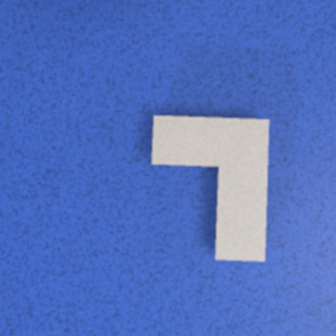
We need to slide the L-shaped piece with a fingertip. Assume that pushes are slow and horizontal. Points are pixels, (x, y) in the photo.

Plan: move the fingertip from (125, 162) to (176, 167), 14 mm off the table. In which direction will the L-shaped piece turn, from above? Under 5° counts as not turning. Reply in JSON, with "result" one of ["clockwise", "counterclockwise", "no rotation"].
{"result": "no rotation"}

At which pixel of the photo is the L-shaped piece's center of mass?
(224, 173)

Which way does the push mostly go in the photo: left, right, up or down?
right
